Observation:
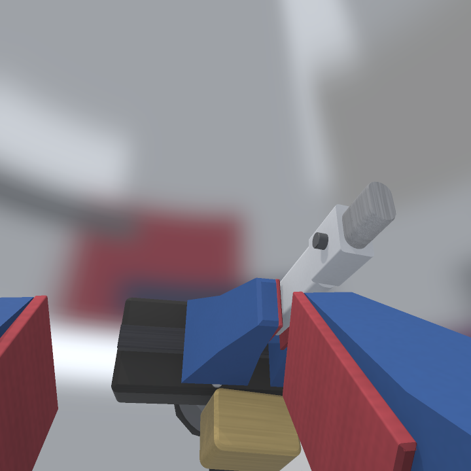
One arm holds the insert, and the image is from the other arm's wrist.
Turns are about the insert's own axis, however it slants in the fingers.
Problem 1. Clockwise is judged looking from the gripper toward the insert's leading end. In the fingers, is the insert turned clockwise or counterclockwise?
Counterclockwise
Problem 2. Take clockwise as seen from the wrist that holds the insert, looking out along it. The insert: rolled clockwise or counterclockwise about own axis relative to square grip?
Counterclockwise
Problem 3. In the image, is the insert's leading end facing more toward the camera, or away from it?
Toward
